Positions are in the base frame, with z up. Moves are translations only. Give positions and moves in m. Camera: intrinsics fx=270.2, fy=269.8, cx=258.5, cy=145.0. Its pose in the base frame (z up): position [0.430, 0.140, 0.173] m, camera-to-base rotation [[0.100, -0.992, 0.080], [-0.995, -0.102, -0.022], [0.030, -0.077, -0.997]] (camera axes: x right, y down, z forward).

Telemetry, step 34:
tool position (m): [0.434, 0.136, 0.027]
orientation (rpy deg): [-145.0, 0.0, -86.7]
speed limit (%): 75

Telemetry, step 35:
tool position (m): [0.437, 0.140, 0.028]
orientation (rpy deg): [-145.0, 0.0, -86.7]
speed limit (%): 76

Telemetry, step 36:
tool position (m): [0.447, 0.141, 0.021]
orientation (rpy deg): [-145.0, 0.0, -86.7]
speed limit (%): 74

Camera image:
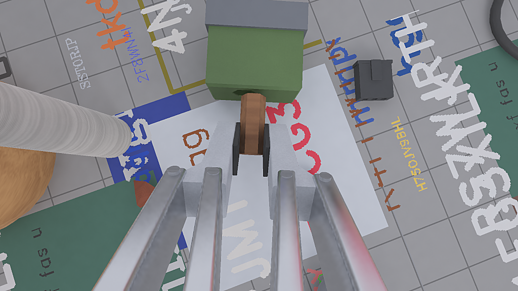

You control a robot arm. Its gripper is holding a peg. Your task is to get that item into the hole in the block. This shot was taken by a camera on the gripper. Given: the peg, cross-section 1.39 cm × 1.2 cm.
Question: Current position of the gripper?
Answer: [0.447, 0.141, 0.021]
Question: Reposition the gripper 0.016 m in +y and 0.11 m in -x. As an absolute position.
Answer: [0.337, 0.157, 0.021]
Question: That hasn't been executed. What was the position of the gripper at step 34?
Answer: [0.434, 0.136, 0.027]
